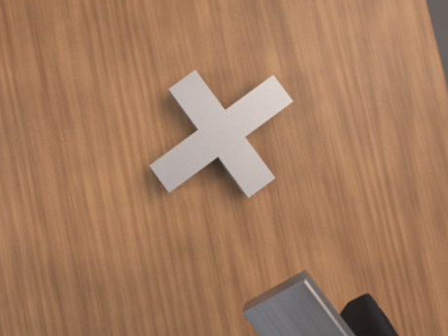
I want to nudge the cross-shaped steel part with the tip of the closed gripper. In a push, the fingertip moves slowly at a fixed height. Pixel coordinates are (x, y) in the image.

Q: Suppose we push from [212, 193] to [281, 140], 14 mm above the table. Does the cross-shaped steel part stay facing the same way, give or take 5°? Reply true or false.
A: false
